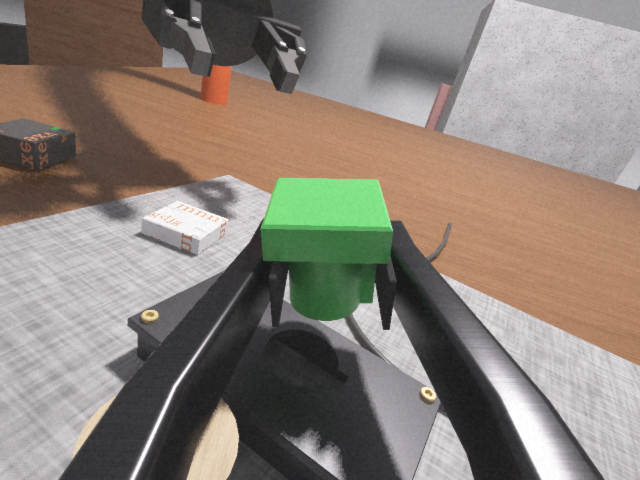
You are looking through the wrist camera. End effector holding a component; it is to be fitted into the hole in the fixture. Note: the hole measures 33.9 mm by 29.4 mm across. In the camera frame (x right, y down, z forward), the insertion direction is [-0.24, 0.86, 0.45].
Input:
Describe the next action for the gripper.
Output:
Tilt the component's back end 13 deg right and 6 deg away from the camera, pivoting on its lower end. Turn it 30 deg clockwise, as seen from its back end. Shift the component 2 mm left and 14 mm toward the camera. Then guide it straight in.
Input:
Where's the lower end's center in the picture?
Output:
(324, 296)
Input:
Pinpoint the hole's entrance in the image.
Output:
(302, 355)
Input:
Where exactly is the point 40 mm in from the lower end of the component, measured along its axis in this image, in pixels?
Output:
(327, 205)
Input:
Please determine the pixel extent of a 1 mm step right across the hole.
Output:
2.6
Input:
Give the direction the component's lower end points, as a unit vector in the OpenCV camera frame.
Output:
[-0.01, 0.86, 0.52]
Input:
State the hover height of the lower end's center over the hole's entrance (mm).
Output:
20 mm
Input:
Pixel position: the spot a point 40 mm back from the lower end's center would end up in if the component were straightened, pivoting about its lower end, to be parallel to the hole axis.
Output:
(353, 205)
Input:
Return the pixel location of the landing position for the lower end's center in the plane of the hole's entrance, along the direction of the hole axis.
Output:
(313, 333)
